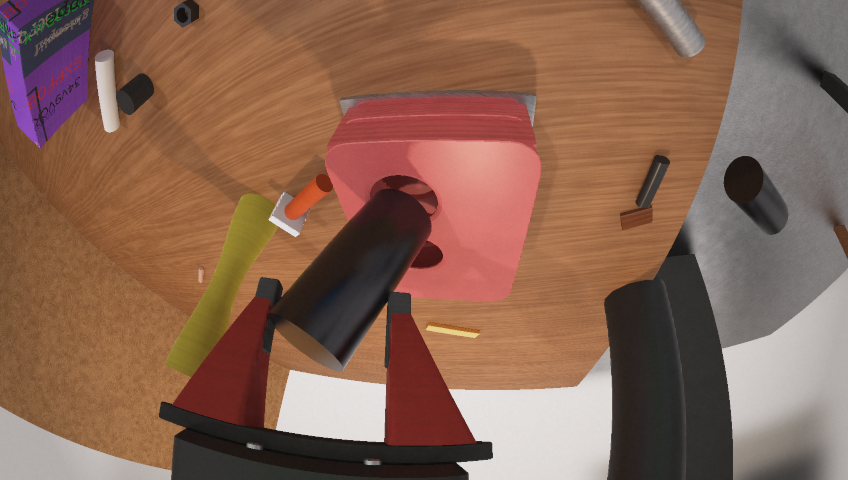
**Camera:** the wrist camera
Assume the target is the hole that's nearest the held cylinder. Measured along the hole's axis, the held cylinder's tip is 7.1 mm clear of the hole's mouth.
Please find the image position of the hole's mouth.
[403, 202]

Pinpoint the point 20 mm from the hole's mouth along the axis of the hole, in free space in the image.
[395, 237]

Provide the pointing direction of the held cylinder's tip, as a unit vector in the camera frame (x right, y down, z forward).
[0.42, -0.64, 0.64]

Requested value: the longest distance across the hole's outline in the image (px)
69 px

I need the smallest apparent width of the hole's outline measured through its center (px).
46 px

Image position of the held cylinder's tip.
[399, 218]

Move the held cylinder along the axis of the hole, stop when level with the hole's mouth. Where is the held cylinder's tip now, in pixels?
[402, 206]

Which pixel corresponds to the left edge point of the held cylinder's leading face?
[370, 203]

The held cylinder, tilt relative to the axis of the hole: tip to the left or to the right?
Right

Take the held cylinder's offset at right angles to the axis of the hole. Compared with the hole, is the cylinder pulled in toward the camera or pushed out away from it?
Pushed out

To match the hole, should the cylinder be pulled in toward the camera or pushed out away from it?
Pulled in

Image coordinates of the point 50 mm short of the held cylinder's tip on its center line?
[335, 301]

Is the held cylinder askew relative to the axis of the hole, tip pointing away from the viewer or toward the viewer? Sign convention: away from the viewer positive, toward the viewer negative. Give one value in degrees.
5

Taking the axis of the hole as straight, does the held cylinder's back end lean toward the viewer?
Yes
